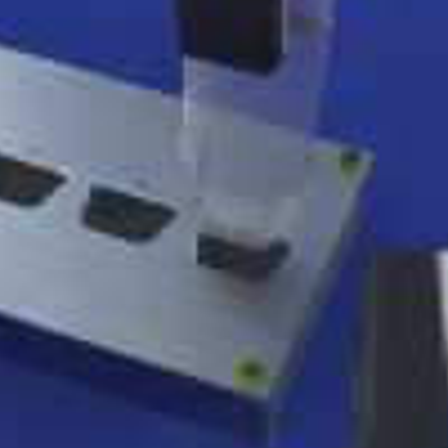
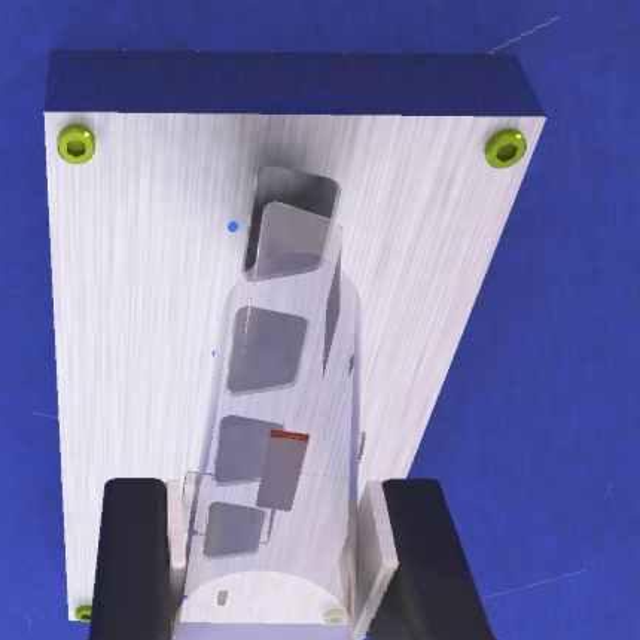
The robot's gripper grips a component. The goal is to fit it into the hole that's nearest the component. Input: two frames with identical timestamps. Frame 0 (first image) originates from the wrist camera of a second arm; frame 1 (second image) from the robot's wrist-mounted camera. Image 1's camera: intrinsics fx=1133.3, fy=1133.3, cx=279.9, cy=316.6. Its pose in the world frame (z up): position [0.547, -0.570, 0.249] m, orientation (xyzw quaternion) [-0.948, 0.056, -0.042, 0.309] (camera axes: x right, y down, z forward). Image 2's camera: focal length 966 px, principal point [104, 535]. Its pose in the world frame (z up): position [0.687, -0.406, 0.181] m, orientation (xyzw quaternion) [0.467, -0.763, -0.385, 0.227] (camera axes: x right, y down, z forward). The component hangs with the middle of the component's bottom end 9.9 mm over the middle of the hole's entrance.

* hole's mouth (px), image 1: [238, 249]
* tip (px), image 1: [239, 224]
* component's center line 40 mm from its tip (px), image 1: [252, 90]
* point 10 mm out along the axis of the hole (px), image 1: [239, 224]
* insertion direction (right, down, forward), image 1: [-0.05, 0.59, 0.81]
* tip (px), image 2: [295, 259]
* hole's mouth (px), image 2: [290, 226]
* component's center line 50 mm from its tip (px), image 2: [277, 458]
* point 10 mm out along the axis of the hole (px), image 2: [296, 259]
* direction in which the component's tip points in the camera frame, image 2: [0.17, -0.79, 0.59]
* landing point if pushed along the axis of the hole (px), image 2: [290, 227]
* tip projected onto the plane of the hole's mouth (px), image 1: [238, 249]
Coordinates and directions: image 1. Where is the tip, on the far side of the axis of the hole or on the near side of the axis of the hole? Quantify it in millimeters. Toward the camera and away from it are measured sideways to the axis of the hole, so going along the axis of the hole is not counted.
0.0 mm
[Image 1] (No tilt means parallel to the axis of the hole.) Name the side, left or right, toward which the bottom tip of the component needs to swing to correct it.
right
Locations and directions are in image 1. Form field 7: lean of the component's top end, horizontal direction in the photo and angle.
Right, 3°
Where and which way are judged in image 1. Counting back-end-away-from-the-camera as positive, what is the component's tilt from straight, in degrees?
9 degrees
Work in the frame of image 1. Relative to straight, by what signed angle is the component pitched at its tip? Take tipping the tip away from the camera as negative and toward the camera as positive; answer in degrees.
+9°
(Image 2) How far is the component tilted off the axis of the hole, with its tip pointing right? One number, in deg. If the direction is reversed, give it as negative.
9
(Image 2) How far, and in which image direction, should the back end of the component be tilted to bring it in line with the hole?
9° to the right
